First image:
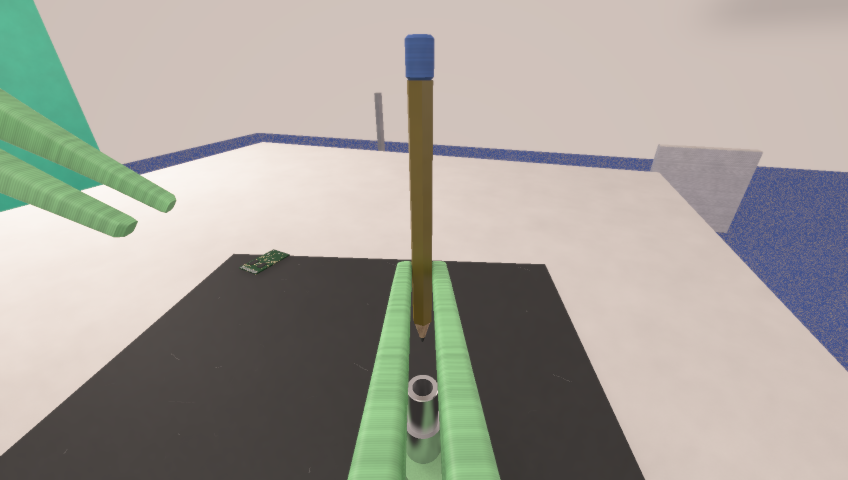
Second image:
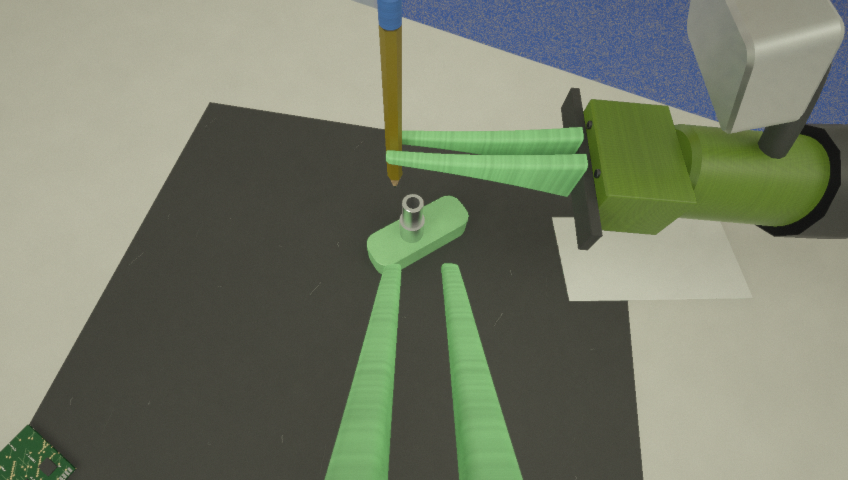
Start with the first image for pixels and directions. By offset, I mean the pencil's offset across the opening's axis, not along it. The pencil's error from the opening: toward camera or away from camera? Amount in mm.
Away from camera, 12.5 mm.
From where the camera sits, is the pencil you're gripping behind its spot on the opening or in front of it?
Behind
